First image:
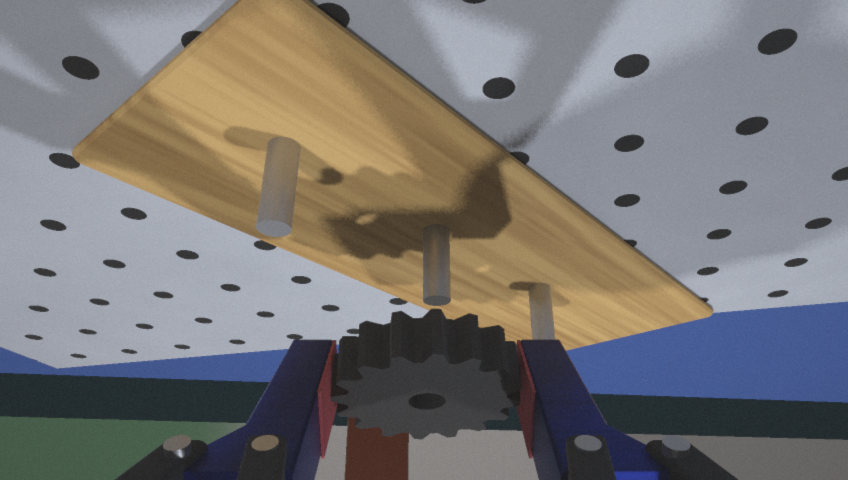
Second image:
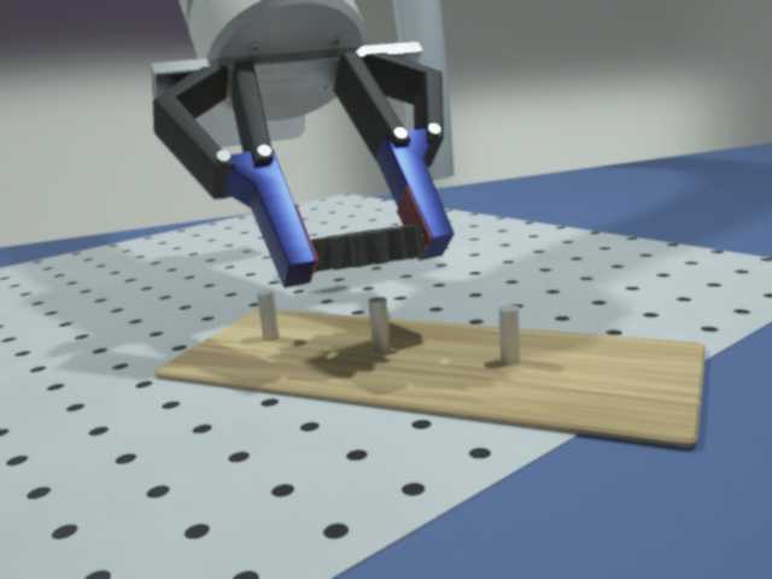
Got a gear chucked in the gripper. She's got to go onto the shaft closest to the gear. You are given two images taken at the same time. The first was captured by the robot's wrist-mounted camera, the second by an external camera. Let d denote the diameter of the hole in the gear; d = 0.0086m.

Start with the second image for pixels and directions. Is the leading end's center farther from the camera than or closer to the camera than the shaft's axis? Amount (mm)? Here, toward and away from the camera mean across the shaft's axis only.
Closer, 0.6 mm
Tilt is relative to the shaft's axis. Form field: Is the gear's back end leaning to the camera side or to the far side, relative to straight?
The back end leans 11° to the far side.
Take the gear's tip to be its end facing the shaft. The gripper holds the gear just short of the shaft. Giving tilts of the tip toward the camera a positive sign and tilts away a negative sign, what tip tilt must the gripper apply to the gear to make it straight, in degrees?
-11°
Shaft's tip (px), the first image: [436, 300]
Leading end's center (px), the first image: [425, 358]
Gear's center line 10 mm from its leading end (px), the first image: [426, 397]
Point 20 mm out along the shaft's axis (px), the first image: [437, 379]
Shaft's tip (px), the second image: [377, 299]
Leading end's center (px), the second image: [366, 261]
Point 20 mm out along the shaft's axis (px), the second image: [372, 248]
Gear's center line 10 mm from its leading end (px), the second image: [362, 235]
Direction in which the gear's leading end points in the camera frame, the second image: [0.14, 0.98, 0.11]
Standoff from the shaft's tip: 15.2 mm
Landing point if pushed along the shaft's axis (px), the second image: [370, 300]
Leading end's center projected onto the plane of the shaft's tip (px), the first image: [425, 300]
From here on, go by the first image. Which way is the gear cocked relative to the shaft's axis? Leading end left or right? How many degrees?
Left, 1°
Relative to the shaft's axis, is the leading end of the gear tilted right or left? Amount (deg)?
Left, 1°
